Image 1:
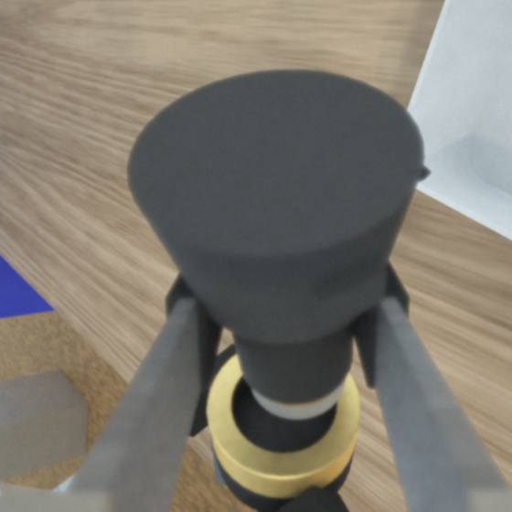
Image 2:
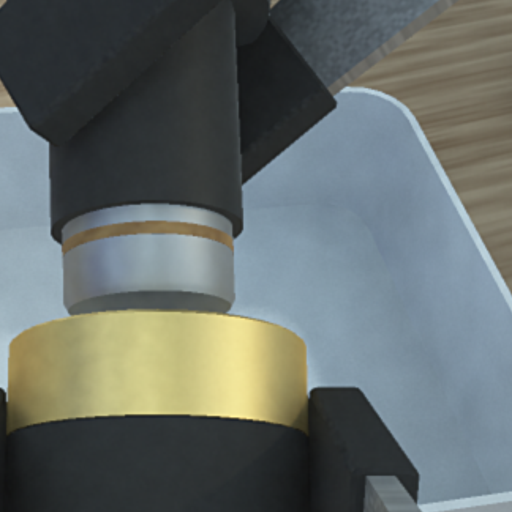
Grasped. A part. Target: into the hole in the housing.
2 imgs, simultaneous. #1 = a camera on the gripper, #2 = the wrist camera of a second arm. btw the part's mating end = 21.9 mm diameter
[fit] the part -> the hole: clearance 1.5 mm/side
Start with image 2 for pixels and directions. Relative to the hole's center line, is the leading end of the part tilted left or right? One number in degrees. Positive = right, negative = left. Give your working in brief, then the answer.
Leading end at (149, 310)
20 mm back along its center line: (144, 159)
If it were straight, that would be at (149, 162)
The difference has a component of 5.0 px left
At about 7.69 px/mm, that's 5.0 / 7.69 = 0.7 mm
Its tail end leans asin(0.7 / 20) = 2° that way, so its leading end points right
Final answer: 2
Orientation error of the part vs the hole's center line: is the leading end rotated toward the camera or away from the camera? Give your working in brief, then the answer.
Leading end at (149, 310)
20 mm back along its center line: (144, 159)
If it were straight, that would be at (149, 162)
The difference has a component of 3.6 px toward the camera
At about 3.25 px/mm, that's 3.6 / 3.25 = 1.1 mm
Its tail end leans asin(1.1 / 20) = 3° that way, so its leading end points away from the camera
Final answer: away
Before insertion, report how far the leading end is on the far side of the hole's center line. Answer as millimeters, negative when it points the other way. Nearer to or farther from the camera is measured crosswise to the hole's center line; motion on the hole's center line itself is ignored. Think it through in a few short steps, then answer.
Image 2: leading end at (149, 310), hole at (157, 349)
Image 1: leading end at (298, 377), hole at (283, 401)
Let g be the gap along the axis, d the offset away from image 2's camera, and s the offset to the right in image 2
s ≈ -1.0 mm
In image 2 it looks 5.0 mm out along the axis: 0.97 g - 0.24 d = 5.0
In image 1 it looks 3.3 mm across the axis (right is positive): 0.89 d + 0.46 s = 3.3
Solving: g = 6.2 mm, d = 4.2 mm
Final answer: 4.2
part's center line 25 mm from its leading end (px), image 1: (291, 311)
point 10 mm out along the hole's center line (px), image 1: (283, 379)
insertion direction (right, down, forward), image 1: [0.00, 0.67, 0.74]
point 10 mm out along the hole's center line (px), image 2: (157, 270)
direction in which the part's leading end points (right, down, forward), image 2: [0.03, 0.99, -0.12]
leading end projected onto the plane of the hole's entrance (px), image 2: (149, 357)
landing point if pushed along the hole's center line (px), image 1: (297, 390)
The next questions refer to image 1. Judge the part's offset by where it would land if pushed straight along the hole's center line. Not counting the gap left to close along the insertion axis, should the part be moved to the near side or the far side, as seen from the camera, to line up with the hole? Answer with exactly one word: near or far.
near
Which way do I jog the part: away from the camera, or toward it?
toward
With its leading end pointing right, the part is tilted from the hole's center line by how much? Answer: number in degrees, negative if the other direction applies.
4
